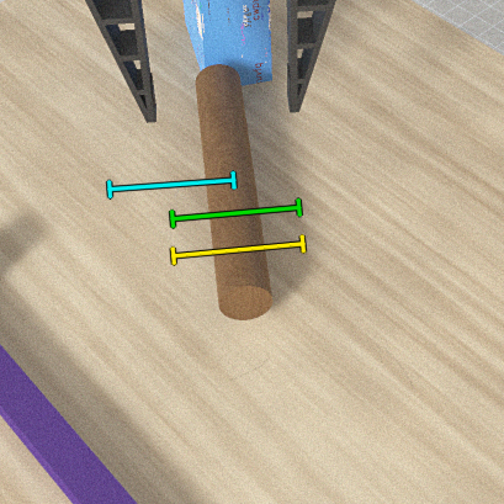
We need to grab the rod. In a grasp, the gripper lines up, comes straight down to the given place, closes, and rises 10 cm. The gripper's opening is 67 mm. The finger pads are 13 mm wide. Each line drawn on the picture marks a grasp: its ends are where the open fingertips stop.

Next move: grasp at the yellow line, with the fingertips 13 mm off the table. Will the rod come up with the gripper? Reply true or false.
true
